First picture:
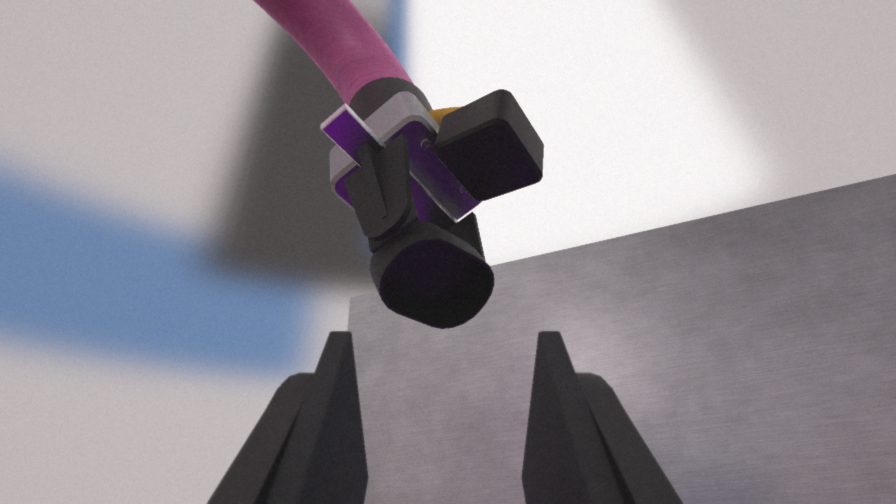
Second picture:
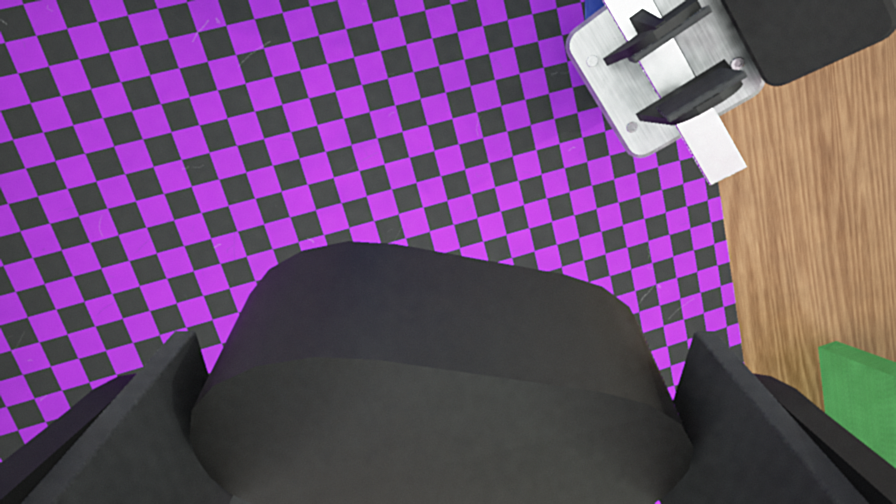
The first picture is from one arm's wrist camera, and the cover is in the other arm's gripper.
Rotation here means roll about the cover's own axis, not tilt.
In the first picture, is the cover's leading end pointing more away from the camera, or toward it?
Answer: toward

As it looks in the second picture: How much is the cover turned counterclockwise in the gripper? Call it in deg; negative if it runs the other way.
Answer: -12.9
